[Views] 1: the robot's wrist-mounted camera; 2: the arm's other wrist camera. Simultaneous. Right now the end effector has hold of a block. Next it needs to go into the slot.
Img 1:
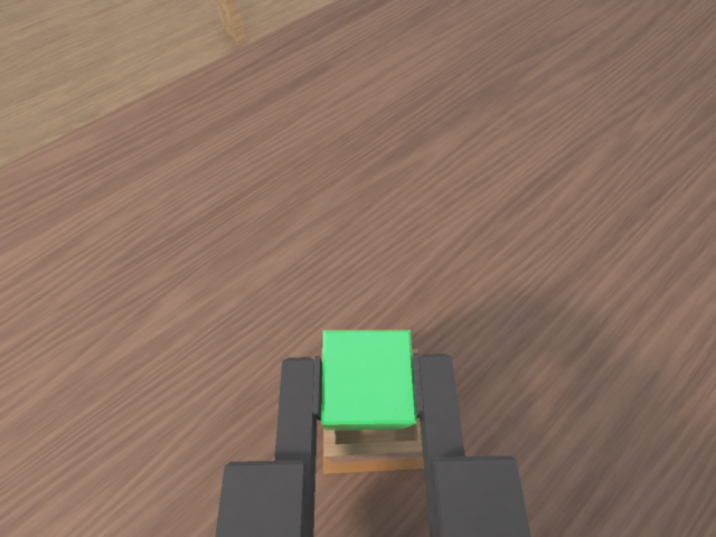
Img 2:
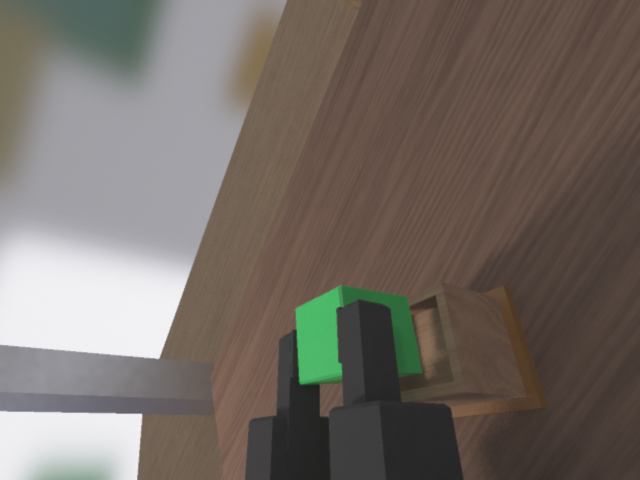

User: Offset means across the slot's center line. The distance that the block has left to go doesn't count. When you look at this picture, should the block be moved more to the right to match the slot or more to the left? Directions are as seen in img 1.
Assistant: right

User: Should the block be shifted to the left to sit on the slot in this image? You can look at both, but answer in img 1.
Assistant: No

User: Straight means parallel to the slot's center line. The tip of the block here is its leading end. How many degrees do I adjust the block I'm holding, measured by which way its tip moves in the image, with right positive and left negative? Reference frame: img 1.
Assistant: 4°

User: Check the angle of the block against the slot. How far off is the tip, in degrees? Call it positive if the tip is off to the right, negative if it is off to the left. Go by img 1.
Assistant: -4°

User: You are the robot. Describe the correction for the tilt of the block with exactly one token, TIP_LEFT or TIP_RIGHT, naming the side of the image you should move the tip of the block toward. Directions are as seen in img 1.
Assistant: TIP_RIGHT

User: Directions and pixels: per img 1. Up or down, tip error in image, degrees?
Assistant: Up 5°

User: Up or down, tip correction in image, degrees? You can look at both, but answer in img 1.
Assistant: Down 5°

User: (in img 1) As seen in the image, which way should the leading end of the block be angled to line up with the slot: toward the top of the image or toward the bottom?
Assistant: bottom

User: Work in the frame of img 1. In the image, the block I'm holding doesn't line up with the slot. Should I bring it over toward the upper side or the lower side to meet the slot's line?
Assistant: lower

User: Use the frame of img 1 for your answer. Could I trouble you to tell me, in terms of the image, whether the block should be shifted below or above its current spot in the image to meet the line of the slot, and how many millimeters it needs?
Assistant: Below, 1.5 mm
